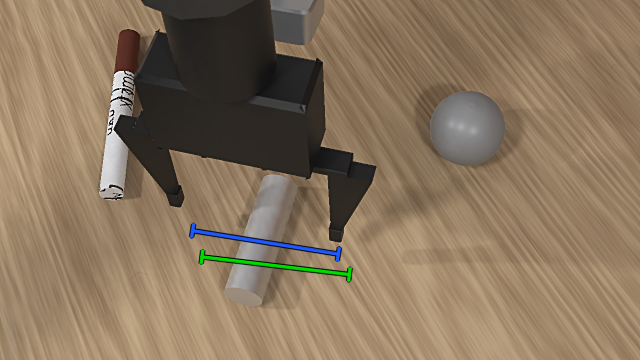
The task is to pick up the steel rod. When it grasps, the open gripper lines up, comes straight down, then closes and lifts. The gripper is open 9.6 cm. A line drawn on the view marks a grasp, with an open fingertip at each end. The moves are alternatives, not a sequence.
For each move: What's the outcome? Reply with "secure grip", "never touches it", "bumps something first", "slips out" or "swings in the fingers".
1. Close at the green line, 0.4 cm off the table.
secure grip
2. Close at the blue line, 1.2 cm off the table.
secure grip
